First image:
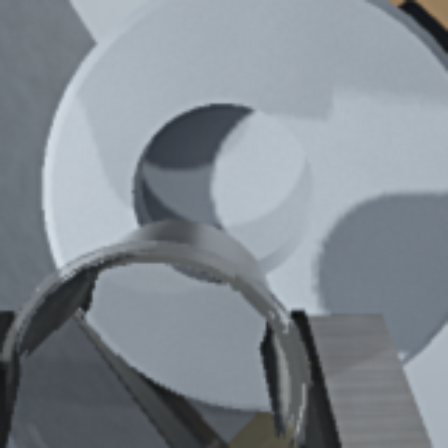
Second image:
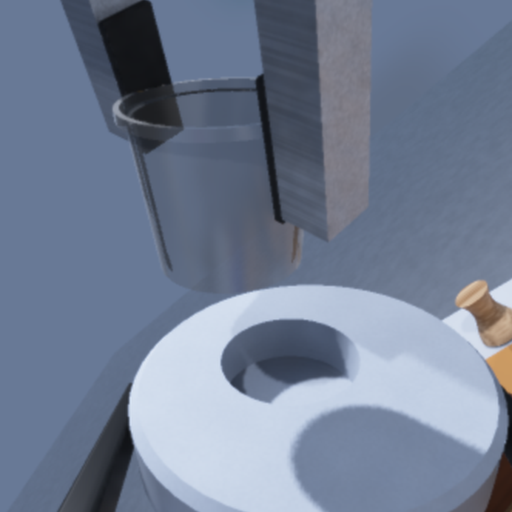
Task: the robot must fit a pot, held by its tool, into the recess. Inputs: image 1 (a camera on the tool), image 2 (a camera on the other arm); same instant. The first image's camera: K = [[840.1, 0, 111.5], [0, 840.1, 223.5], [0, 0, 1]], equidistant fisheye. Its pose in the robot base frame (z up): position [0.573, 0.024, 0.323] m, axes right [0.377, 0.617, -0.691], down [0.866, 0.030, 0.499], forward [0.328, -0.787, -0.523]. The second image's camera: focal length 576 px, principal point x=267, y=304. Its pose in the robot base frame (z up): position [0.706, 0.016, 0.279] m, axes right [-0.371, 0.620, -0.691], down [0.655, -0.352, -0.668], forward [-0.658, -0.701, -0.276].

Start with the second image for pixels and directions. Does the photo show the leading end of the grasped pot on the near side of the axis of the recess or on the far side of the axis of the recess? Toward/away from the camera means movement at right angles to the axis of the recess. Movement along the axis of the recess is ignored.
near side
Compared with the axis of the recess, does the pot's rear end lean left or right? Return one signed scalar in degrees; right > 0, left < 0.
0
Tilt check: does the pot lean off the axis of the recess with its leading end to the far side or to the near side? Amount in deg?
0 deg
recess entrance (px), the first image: x=223, y=195
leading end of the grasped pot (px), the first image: x=178, y=312
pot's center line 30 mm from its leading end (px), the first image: x=152, y=398
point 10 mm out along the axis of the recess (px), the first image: x=221, y=207
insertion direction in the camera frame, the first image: [0.17, -0.22, 0.96]
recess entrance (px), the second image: x=290, y=357
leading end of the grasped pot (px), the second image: x=231, y=257
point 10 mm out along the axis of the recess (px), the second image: x=289, y=322
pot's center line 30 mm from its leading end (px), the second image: x=220, y=101
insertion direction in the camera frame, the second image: [0.03, 0.84, 0.54]
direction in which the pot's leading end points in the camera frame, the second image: [0.03, 0.84, 0.54]
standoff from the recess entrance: 30 mm
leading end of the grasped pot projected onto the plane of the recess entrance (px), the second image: x=239, y=372
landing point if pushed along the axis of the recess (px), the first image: x=194, y=258
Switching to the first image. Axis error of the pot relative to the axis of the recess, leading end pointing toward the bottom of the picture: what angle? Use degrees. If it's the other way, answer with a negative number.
0
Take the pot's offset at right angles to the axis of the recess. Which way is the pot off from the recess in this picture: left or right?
left
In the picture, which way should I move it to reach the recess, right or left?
right
